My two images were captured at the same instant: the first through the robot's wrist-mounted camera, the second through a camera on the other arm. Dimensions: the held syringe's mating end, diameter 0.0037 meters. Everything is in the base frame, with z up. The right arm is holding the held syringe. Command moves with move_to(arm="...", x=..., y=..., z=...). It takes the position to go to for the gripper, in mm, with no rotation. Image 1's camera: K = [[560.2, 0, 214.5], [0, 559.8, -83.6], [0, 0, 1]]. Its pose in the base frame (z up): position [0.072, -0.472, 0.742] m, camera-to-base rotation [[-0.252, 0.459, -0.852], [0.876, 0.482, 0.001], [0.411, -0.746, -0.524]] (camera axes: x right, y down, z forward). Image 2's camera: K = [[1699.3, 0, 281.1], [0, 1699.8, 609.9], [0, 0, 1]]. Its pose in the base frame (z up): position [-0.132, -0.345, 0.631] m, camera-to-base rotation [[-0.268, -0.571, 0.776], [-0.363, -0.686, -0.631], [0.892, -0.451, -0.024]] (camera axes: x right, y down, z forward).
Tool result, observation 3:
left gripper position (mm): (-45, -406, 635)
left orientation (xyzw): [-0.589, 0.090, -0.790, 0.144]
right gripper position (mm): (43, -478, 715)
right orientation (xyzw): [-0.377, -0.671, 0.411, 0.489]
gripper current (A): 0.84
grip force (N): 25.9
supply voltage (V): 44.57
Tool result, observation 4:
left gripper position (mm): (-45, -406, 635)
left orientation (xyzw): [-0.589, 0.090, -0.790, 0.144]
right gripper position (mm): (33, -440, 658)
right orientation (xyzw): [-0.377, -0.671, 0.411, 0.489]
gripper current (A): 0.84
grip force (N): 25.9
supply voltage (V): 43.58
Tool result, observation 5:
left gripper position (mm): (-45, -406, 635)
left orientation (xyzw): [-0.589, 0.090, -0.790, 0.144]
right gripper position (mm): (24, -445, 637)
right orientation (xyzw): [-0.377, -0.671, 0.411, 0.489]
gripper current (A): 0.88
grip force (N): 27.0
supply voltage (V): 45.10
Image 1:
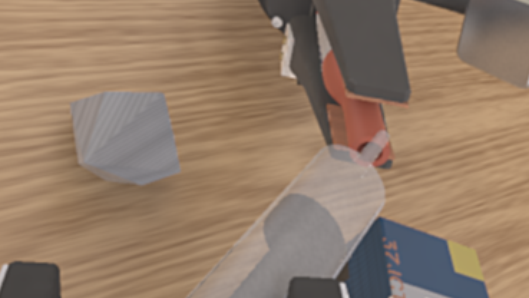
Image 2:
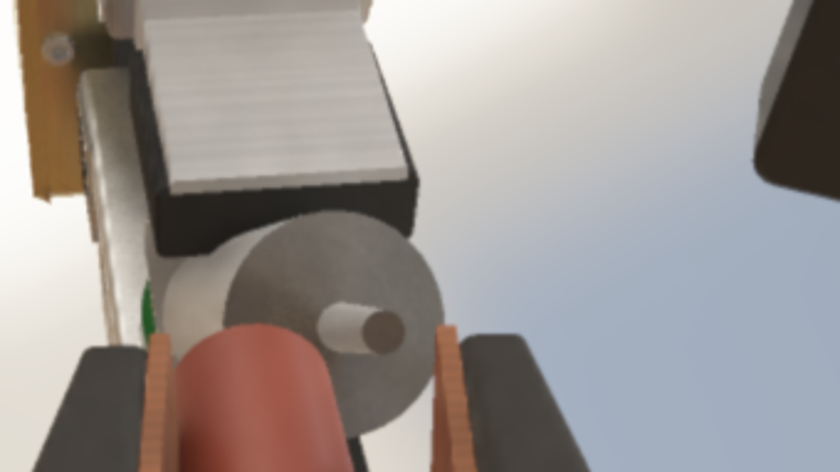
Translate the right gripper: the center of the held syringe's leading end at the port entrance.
move_to(arm="right", x=22, y=-443, z=627)
